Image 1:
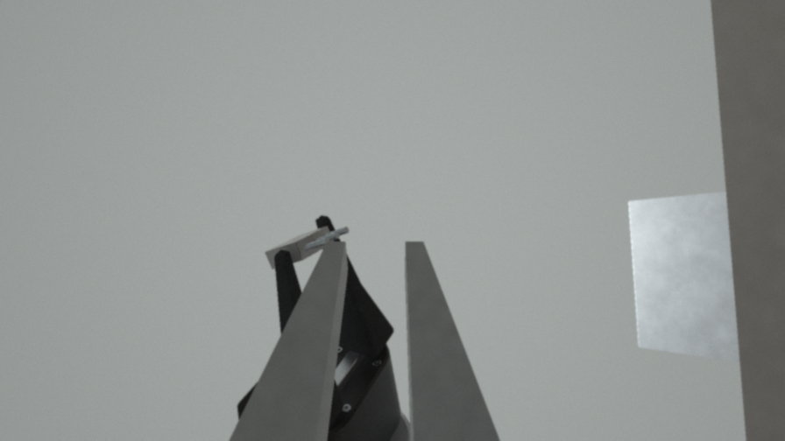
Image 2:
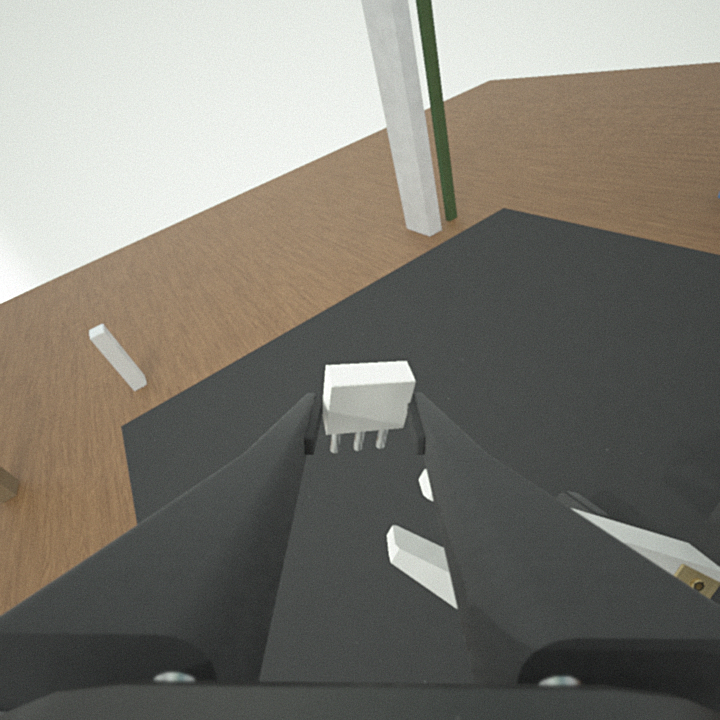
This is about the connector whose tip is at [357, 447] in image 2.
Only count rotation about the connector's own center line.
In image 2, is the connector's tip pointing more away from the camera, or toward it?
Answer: Away
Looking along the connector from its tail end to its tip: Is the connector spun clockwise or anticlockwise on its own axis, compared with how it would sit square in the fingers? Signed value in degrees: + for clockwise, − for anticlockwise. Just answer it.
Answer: -12
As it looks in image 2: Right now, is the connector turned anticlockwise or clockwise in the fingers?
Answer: Anticlockwise
